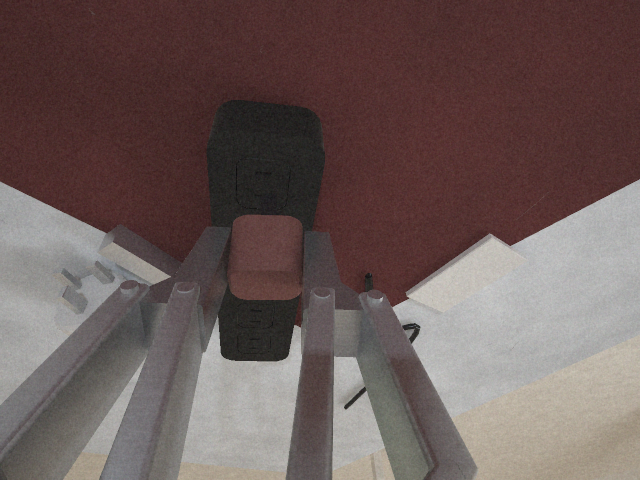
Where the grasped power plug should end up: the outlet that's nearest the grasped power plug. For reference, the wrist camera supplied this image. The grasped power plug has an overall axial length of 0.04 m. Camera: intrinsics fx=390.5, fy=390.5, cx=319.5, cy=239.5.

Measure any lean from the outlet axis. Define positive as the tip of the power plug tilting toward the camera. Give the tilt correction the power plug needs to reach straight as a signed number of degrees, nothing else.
-7.5

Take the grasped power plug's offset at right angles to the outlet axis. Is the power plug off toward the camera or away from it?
away

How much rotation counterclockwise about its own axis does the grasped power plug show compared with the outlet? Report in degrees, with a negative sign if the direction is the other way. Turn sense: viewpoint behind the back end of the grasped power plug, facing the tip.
4.2

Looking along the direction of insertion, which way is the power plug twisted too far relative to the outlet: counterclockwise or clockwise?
counterclockwise

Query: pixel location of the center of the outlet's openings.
[262, 185]

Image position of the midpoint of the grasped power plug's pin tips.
[269, 203]

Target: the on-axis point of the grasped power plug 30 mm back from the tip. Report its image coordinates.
[266, 263]

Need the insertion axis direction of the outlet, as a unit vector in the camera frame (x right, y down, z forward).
[-0.05, -0.73, 0.69]

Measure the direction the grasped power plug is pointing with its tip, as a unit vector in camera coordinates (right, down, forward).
[-0.04, -0.81, 0.59]

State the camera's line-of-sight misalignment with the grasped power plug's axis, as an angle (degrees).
48.8 degrees

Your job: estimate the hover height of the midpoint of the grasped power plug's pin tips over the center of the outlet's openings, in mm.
9 mm

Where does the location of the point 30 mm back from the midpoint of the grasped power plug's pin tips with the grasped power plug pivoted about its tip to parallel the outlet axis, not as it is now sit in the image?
[267, 257]

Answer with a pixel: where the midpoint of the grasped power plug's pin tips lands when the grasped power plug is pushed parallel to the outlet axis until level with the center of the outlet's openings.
[270, 189]
